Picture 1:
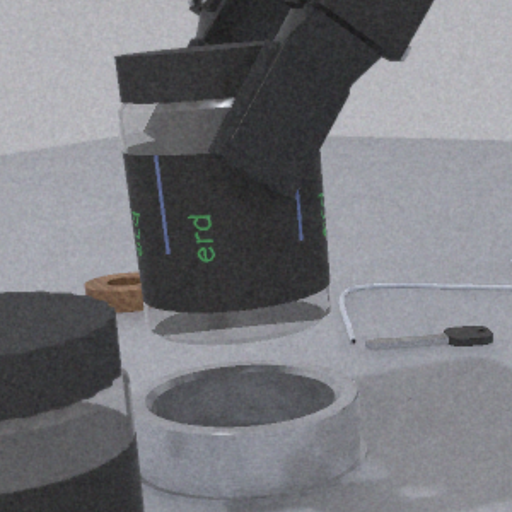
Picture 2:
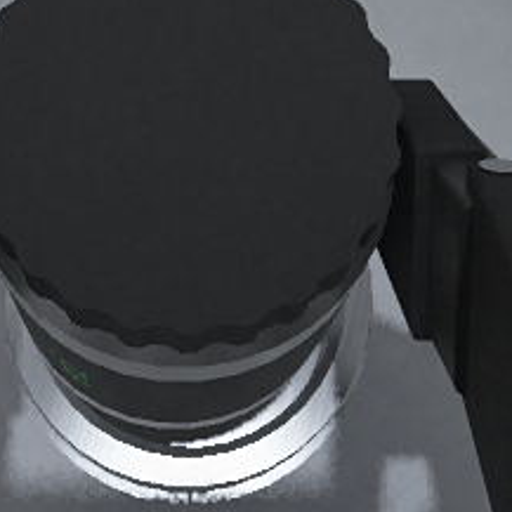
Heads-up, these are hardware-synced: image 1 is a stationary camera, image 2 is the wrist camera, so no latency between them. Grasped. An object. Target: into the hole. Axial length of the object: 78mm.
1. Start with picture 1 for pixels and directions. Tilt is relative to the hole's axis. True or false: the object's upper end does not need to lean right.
false
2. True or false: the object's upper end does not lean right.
true
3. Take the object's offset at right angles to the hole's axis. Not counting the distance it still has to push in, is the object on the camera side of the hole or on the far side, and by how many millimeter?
On the camera side, 2.2 mm.
